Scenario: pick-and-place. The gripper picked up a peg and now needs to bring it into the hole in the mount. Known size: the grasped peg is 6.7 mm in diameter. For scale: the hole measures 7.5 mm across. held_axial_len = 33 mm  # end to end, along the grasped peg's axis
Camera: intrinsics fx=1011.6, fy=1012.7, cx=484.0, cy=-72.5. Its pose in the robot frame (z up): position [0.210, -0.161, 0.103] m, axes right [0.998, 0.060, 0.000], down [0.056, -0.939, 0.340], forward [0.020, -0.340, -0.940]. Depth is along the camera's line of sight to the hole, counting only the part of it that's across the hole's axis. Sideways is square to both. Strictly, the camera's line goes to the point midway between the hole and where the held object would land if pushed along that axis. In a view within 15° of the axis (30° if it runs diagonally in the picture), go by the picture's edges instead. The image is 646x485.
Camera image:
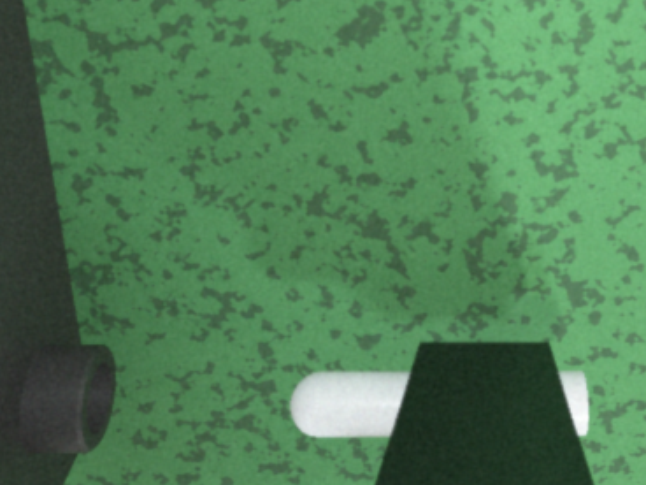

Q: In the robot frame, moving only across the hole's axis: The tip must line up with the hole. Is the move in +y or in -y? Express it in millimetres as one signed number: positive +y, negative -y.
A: 0
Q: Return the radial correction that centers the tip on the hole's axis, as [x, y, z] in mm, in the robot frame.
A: [0.0, 0.0, -0.9]
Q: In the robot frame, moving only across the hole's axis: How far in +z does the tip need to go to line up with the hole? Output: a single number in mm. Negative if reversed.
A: -1
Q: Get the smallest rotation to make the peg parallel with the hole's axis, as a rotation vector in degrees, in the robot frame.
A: [0, -3, 2]
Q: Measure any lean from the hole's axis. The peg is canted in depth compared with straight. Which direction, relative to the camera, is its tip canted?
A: Toward the camera
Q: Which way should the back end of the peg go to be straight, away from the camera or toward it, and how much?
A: Toward the camera, 3 degrees.
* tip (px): [291, 403]
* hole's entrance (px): [99, 397]
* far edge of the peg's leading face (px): [292, 403]
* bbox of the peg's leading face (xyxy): [289, 389, 293, 418]
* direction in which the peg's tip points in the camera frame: [-1.00, -0.02, -0.06]
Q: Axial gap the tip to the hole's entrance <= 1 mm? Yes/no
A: no
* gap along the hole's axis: 22 mm
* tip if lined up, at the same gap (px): [292, 397]
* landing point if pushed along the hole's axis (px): [96, 403]
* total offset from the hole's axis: 1 mm
